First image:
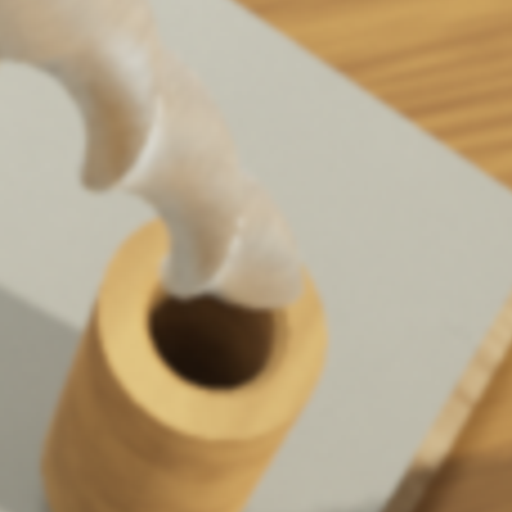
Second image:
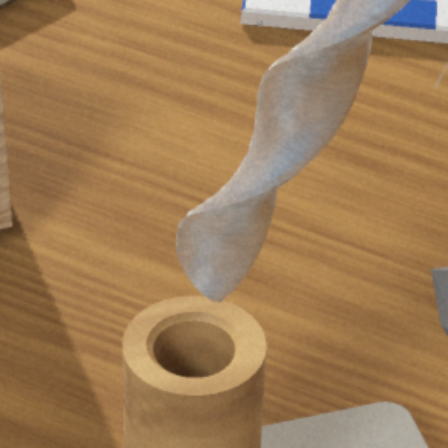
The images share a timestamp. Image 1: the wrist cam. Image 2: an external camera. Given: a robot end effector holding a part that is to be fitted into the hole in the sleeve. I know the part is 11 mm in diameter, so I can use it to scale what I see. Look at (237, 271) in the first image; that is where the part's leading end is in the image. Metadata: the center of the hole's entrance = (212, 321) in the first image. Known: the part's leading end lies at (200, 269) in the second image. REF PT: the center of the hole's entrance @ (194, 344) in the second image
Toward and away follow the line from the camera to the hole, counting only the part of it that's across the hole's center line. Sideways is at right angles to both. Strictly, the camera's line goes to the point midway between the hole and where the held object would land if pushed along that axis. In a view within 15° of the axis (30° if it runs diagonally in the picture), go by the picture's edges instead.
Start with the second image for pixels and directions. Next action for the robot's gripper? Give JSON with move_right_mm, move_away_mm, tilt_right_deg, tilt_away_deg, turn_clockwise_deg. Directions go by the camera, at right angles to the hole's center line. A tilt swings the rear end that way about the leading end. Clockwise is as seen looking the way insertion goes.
{"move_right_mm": -0.6, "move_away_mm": -0.4, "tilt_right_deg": -20, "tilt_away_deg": 8, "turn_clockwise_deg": 0}
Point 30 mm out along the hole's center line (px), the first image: (280, 179)
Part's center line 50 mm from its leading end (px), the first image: (97, 70)
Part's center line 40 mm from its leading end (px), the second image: (327, 58)
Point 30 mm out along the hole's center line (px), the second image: (197, 171)
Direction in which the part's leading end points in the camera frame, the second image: [-0.28, 0.55, 0.79]
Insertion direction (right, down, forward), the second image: [0.06, 0.70, 0.71]
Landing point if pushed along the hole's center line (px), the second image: (198, 342)
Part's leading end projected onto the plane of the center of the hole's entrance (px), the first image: (209, 329)
